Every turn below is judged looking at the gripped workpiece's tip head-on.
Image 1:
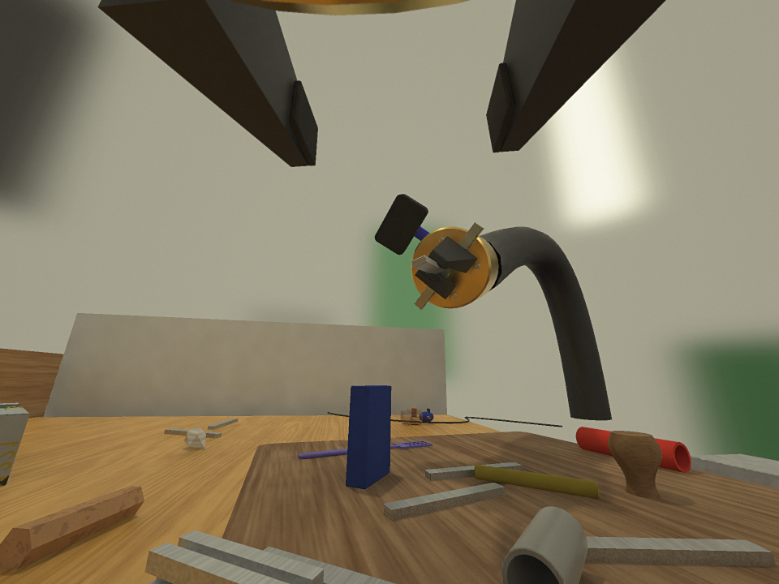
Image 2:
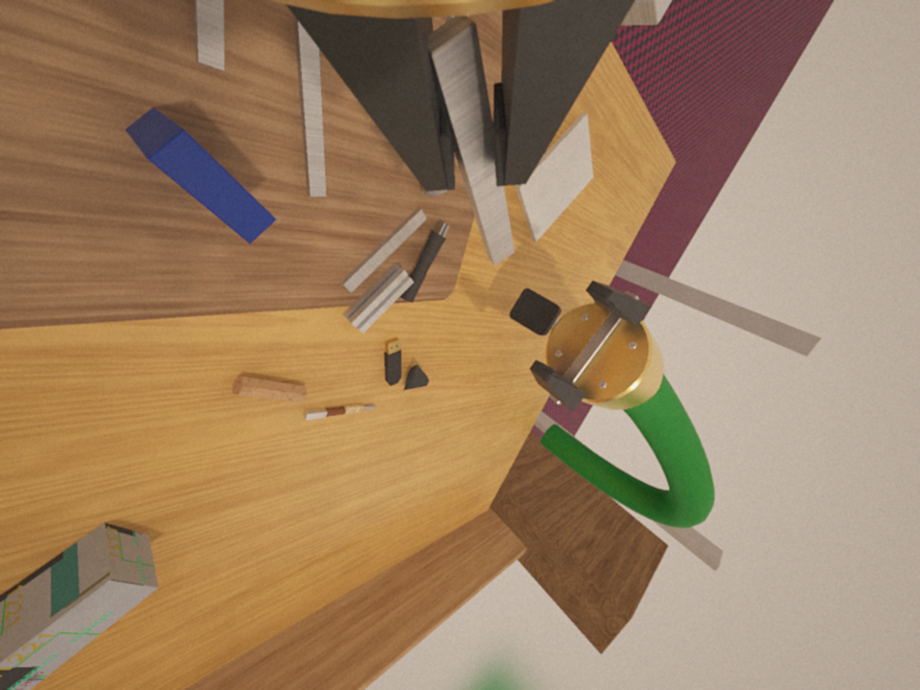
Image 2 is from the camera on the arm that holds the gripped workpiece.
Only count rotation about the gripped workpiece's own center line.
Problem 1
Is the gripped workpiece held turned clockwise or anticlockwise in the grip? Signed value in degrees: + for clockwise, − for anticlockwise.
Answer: +30
